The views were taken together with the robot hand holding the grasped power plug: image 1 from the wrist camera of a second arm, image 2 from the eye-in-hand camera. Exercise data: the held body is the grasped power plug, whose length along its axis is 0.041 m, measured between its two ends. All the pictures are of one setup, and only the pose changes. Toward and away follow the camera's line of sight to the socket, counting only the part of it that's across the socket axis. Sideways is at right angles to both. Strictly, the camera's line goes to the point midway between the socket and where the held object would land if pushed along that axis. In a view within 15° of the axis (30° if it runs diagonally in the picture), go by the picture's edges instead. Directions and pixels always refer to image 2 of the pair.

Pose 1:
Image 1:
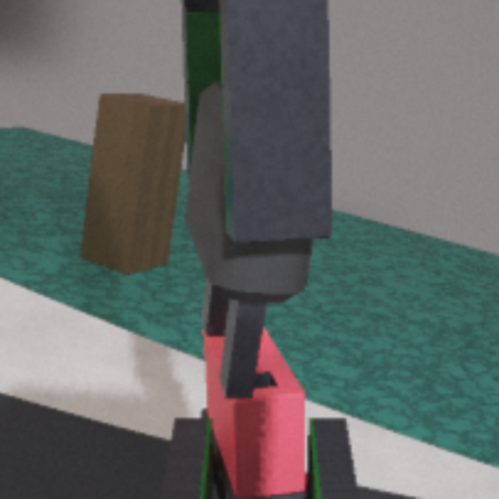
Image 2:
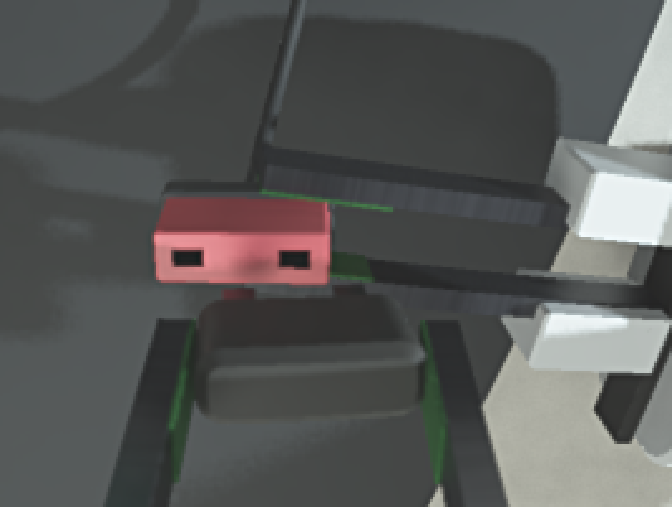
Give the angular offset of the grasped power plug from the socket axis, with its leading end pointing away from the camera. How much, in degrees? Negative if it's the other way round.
9

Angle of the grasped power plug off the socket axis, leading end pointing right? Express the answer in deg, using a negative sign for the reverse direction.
-5

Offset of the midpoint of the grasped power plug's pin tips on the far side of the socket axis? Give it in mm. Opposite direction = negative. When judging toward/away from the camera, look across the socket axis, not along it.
5

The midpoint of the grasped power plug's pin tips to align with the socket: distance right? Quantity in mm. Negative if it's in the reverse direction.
-11

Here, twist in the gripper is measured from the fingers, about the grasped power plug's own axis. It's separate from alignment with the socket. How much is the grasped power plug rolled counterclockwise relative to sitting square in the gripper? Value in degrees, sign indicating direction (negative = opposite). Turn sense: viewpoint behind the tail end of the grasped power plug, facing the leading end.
0

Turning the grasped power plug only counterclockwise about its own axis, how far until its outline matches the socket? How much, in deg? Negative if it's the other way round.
0

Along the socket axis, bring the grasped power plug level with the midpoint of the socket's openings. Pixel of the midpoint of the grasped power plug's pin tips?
(293, 284)

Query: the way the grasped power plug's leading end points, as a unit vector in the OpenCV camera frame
[-0.09, -0.16, 0.98]

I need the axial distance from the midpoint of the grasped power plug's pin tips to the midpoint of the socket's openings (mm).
4 mm

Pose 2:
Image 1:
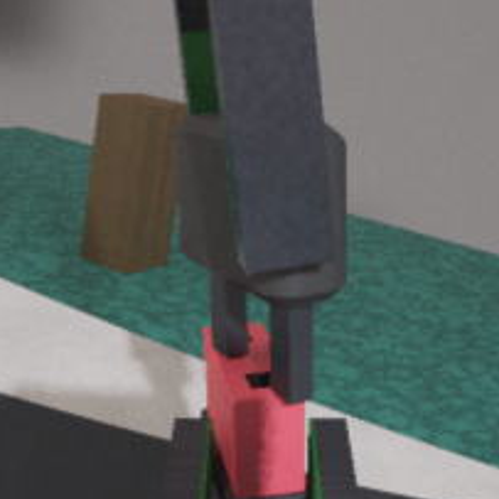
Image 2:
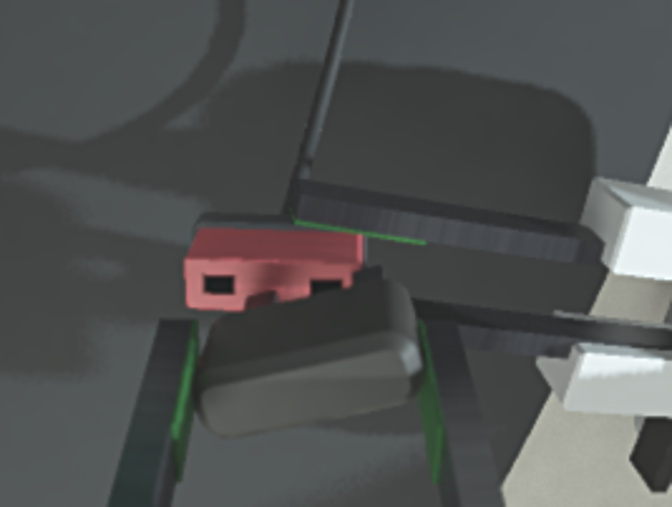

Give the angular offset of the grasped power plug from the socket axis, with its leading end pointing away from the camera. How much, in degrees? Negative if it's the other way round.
0

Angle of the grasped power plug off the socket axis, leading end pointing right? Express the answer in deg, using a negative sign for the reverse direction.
0

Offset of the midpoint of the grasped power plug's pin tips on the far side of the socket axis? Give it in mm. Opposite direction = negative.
-1

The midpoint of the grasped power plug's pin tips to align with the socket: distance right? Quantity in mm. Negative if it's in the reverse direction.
-9

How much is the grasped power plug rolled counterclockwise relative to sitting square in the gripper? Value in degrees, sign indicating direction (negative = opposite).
16

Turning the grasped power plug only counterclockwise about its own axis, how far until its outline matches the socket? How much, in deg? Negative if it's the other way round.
-16

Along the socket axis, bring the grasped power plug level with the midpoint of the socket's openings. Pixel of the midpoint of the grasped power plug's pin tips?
(316, 288)

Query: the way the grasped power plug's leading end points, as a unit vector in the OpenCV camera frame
[0.05, -0.21, 0.98]

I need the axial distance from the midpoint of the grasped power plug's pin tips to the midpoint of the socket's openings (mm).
0 mm

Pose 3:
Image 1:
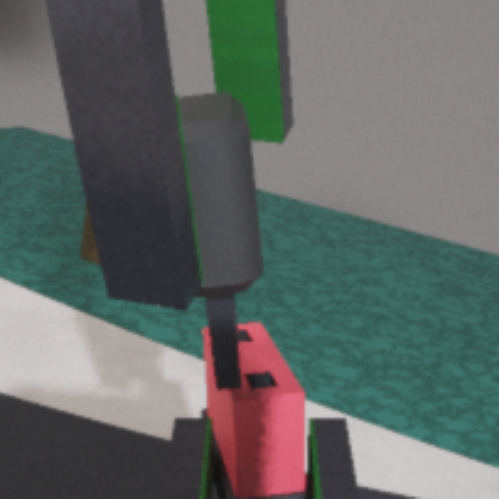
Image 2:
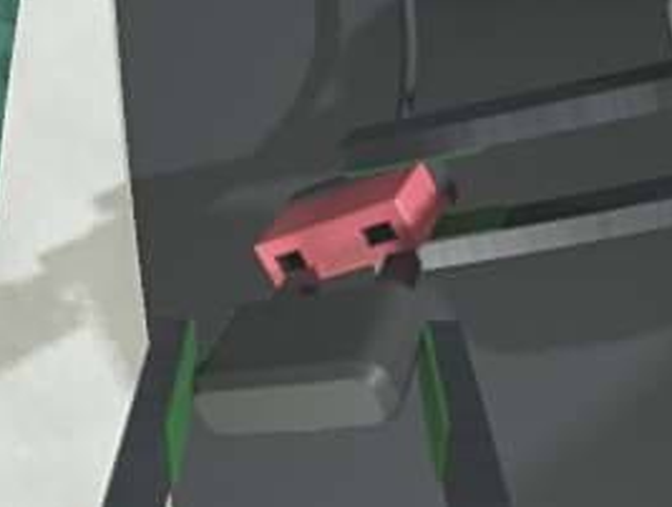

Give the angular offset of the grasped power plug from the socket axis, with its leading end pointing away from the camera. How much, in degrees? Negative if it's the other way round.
0

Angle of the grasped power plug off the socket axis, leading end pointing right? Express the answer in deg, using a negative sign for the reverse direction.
-5

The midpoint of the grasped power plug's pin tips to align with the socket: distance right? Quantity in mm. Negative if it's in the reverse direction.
-5

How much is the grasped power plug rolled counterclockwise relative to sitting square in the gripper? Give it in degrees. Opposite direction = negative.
24

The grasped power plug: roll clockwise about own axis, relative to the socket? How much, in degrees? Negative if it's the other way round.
8

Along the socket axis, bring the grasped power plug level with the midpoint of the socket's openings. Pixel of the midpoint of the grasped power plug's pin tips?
(358, 260)

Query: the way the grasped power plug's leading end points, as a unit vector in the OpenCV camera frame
[0.31, -0.41, 0.86]

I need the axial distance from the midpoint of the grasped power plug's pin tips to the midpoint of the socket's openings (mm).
2 mm

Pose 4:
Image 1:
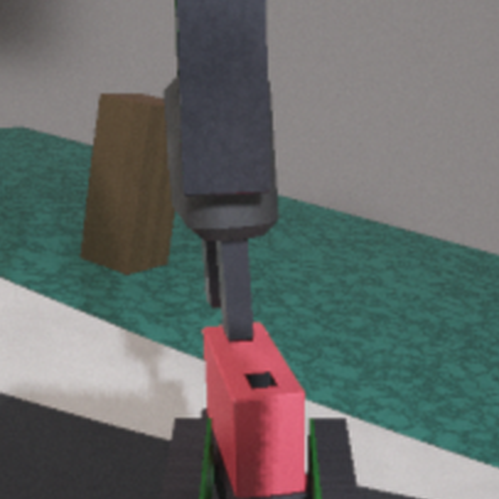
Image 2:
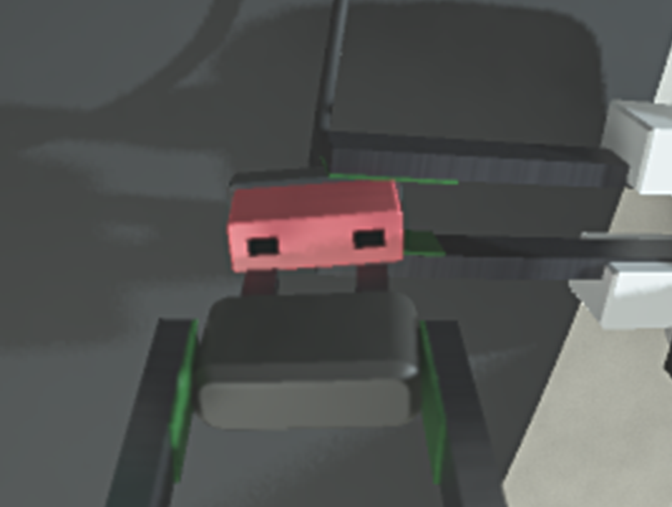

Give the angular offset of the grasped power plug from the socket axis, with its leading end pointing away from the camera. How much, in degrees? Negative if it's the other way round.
-2

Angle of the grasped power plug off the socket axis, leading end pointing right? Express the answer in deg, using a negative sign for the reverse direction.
3

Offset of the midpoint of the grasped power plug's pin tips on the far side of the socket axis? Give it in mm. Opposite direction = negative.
3

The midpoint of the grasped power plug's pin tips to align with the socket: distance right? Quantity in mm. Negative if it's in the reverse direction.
0

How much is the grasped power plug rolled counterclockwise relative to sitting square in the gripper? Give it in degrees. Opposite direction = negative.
5

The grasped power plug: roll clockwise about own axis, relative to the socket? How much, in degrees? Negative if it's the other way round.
0

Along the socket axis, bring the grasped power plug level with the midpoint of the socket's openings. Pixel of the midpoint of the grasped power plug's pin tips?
(317, 257)

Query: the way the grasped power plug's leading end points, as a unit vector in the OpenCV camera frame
[0.06, -0.34, 0.94]

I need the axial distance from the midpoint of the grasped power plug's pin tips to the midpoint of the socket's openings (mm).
7 mm

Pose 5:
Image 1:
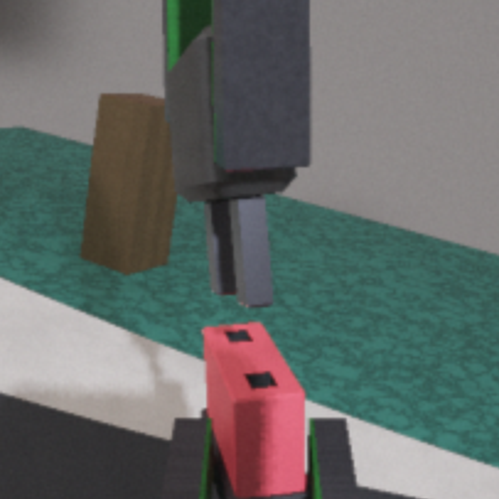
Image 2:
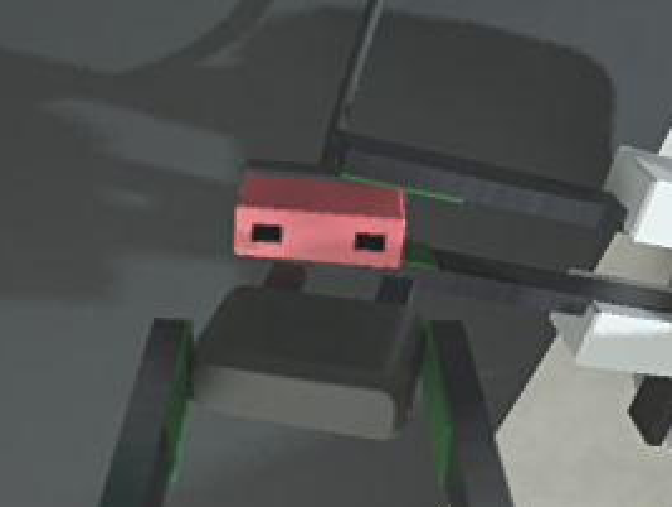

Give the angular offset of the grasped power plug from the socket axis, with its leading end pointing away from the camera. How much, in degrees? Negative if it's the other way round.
-1

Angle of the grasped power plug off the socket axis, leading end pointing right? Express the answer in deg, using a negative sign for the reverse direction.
11

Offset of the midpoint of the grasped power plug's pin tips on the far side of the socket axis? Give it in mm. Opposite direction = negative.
2

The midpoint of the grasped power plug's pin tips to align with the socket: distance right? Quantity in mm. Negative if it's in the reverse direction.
-6

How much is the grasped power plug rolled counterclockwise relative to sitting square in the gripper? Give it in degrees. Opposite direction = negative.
0

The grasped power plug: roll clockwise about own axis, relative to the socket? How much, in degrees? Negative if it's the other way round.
-4

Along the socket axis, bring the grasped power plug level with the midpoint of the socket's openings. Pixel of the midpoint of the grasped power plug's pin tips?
(345, 249)

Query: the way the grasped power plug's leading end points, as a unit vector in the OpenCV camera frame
[0.24, -0.31, 0.92]

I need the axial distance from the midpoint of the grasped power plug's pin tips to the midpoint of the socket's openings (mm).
12 mm
